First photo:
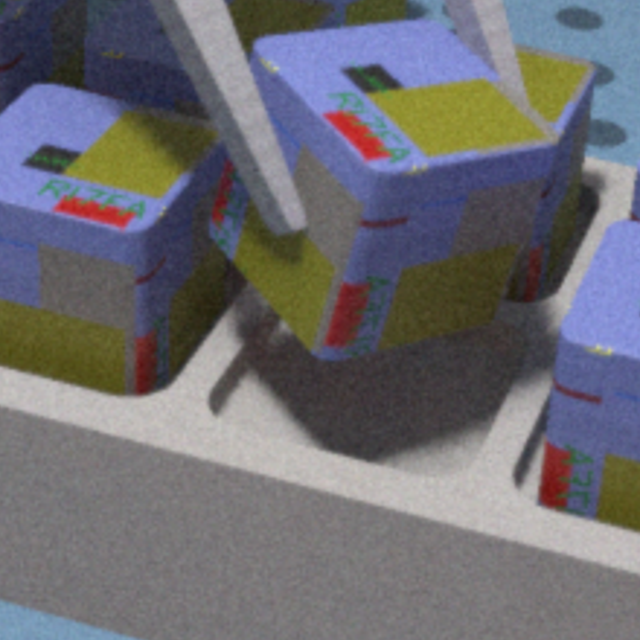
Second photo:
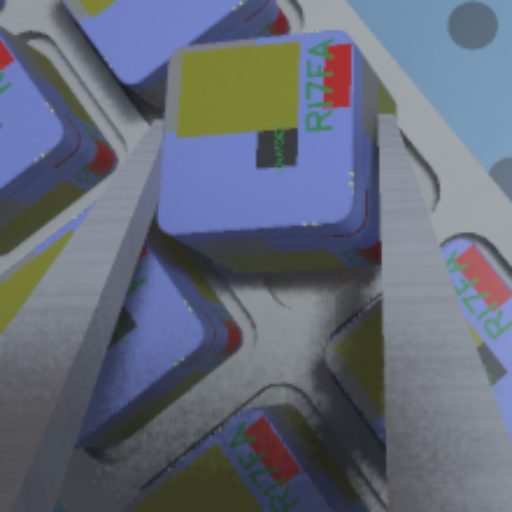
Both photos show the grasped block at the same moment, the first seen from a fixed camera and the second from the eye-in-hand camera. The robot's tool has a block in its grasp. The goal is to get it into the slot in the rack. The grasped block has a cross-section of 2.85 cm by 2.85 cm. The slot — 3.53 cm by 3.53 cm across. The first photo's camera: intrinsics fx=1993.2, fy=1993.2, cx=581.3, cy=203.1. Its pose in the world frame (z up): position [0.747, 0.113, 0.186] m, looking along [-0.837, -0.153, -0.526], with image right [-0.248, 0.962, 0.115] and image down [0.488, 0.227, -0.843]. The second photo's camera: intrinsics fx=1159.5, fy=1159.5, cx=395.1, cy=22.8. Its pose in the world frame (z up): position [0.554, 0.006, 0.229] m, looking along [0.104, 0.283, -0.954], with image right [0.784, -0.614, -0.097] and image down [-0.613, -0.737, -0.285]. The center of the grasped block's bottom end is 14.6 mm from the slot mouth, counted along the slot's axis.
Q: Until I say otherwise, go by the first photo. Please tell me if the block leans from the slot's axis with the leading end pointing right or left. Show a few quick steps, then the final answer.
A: Leading end at (354, 273)
20 mm back along its center line: (392, 143)
If it were straight, that would be at (363, 137)
The difference has a component of 30.1 px right
At about 8.3 px/mm, that's 30.1 / 8.3 = 3.6 mm
Its tail end leans asin(3.6 / 20) = 10° that way, so its leading end points left
So: Left

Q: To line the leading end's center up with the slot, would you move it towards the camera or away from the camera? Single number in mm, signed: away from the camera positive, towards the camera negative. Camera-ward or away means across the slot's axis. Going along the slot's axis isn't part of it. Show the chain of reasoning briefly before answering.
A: The first photo: leading end at (354, 273), slot at (374, 371)
The second photo: leading end at (313, 182), slot at (313, 180)
Let g be the gap along the axis, d the offset away from the first photo's camera, and s the offset to the right in the first photo
s ≈ -3.4 mm
In the first photo it looks 12.1 mm out along the axis: 0.8 g + 0.6 d = 12.1
In the second photo it looks 0.3 mm across the axis (down is positive): 0.99 d + 0.15 s = 0.3
Solving: g = 14.5 mm, d = 0.8 mm
So: -0.8

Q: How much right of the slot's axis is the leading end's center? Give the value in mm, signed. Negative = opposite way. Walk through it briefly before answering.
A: Leading end at (354, 273), slot at (374, 371)
Gap along the axis ≈ 14.6 mm
Pushed straight in, it lands at (347, 366)
Its miss has a component of 26.5 px left
Scale that way ≈ 7.72 px/mm
Offset = 26.5 / 7.72 = 3.4 mm
So: -3.4
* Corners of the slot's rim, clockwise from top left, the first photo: (296, 270), (539, 330), (462, 487), (191, 416)
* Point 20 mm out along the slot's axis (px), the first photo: (383, 243)
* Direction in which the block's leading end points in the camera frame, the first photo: [-0.29, 0.80, 0.52]
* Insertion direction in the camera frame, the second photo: [0.10, 0.29, 0.95]
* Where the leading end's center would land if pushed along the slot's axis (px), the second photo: (327, 195)

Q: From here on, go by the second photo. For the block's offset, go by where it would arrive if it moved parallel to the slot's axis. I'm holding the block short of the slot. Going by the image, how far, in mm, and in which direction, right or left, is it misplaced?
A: 2.4 mm, right

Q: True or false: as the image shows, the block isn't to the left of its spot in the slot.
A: True
